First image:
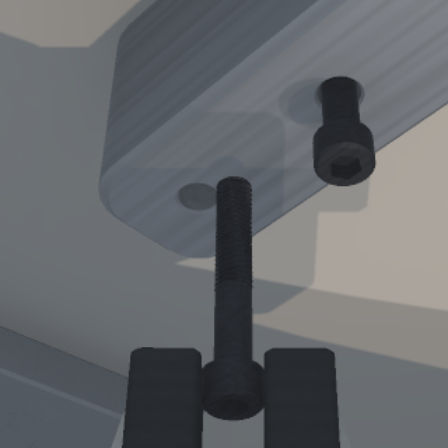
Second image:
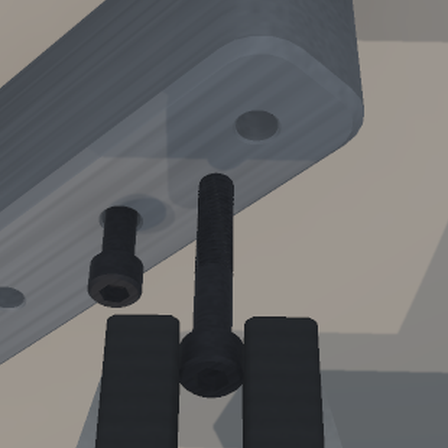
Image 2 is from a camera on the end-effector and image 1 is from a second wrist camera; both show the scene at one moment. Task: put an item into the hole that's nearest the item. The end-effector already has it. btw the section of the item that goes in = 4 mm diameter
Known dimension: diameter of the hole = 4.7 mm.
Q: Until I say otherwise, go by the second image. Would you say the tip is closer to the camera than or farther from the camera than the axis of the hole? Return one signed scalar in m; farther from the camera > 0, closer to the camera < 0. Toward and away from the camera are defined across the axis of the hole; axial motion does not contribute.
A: 0.0055
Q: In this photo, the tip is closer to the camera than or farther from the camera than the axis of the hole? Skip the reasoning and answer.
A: Farther
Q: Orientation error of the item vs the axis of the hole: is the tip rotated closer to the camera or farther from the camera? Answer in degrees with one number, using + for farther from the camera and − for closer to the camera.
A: 6
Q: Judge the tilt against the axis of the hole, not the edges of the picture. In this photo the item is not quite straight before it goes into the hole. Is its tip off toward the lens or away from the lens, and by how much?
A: Away from the lens, 6°
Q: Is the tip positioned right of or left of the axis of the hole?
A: Left
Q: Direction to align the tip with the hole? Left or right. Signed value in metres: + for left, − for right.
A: -0.0045
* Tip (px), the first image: [234, 186]
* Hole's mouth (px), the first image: [198, 198]
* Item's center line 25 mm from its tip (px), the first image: [232, 386]
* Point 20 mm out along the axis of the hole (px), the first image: [191, 337]
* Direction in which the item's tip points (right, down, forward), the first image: [0.00, -0.79, 0.61]
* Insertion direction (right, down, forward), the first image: [0.01, -0.73, 0.69]
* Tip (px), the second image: [216, 185]
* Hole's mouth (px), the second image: [256, 127]
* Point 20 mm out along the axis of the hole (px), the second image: [259, 271]
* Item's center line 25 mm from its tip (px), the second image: [211, 361]
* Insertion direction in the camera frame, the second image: [0.01, -0.73, 0.69]
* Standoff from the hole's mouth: 0.0035 m
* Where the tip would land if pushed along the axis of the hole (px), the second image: [216, 162]
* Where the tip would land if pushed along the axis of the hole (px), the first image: [234, 164]
